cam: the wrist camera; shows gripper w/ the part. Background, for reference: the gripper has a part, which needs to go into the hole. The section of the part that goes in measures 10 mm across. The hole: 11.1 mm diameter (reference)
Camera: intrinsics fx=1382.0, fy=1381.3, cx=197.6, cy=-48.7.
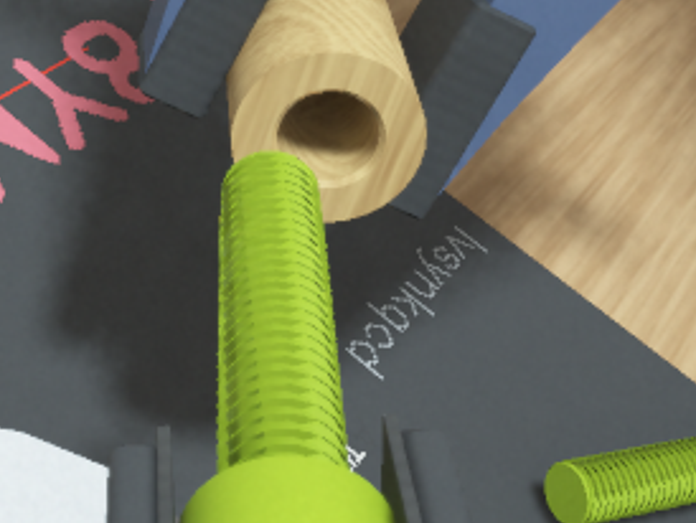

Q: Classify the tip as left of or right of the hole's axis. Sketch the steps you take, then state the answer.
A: Tip at (269, 190), hole at (328, 139)
Gap along the axis ≈ 11.0 mm
Pushed straight in, it lands at (263, 134)
Its miss has a component of 63.9 px left
Scale that way ≈ 9.33 px/mm
Offset = 63.9 / 9.33 = 6.8 mm
Final answer: left

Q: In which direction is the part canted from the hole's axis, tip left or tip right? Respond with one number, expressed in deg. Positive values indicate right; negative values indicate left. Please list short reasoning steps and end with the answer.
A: Tip at (269, 190)
30 mm back along its center line: (279, 395)
If it were straight, that would be at (292, 396)
The difference has a component of 12.9 px left
At about 12.52 px/mm, that's 12.9 / 12.52 = 1.0 mm
Its tail end leans asin(1.0 / 30) = 2° that way, so its tip points right
Final answer: 2

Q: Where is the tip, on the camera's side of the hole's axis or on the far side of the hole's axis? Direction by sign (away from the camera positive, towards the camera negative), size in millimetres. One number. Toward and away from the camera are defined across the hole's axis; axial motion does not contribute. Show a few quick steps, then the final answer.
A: Tip at (269, 190), hole at (328, 139)
Gap along the axis ≈ 11.0 mm
Pushed straight in, it lands at (263, 134)
Its miss has a component of 14.4 px towards the camera
Scale that way ≈ 8.08 px/mm
Offset = 14.4 / 8.08 = 1.8 mm
Final answer: -1.8
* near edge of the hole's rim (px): (322, 94)
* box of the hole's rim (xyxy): [277, 94, 380, 183]
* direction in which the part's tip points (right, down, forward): [0.02, -0.39, 0.92]
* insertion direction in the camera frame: [-0.01, -0.39, 0.92]
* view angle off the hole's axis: 31 degrees
